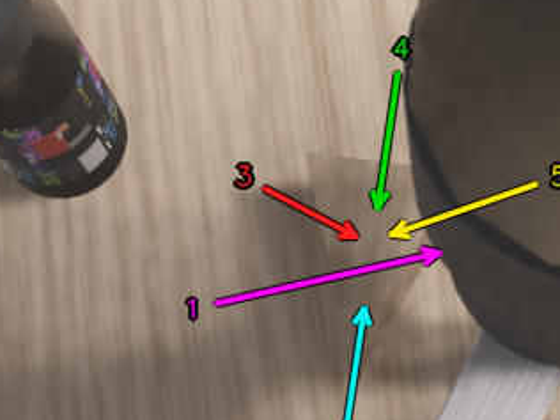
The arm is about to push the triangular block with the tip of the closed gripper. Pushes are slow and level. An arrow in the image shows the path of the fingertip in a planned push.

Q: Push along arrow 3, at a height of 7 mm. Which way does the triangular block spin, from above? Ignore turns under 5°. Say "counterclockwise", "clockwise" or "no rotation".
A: clockwise
